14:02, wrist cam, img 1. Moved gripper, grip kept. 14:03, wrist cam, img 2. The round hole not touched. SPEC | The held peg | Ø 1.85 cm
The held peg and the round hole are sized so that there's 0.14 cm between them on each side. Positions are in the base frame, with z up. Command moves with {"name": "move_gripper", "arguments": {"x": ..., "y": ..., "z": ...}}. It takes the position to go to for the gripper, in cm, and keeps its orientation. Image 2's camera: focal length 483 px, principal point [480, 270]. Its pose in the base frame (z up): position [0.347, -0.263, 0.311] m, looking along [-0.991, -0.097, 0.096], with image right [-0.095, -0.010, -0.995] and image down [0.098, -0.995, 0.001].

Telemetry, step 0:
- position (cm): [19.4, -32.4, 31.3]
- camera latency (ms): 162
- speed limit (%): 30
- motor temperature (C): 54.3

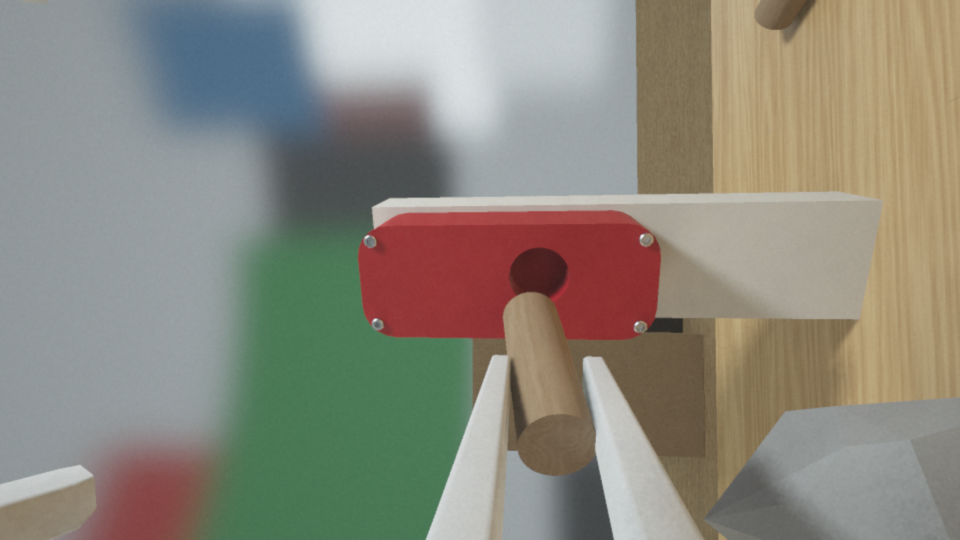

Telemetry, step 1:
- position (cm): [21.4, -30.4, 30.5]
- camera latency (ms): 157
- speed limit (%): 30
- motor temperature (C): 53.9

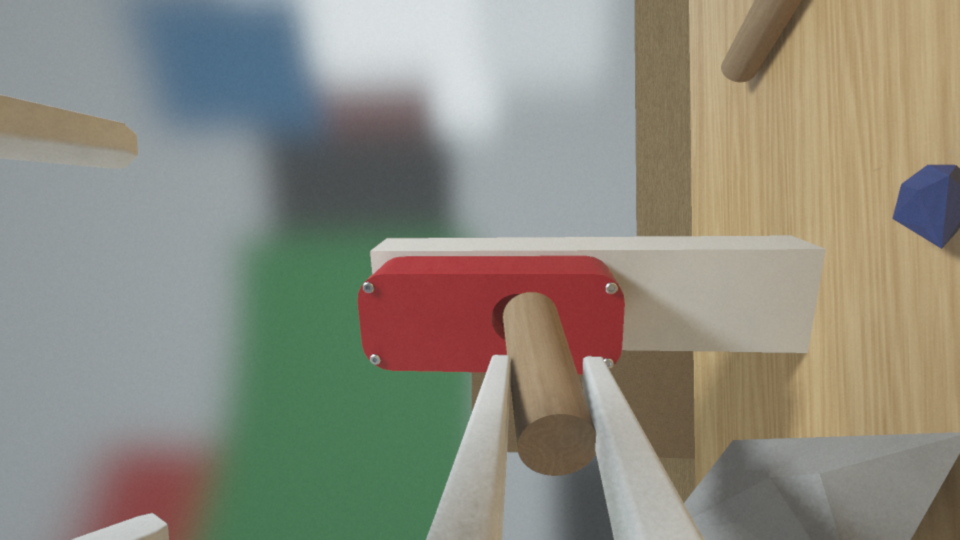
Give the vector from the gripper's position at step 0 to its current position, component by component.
[2.0, 2.0, -0.8]
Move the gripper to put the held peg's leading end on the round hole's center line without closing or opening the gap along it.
{"name": "move_gripper", "arguments": {"x": 21.2, "y": -31.5, "z": 31.0}}
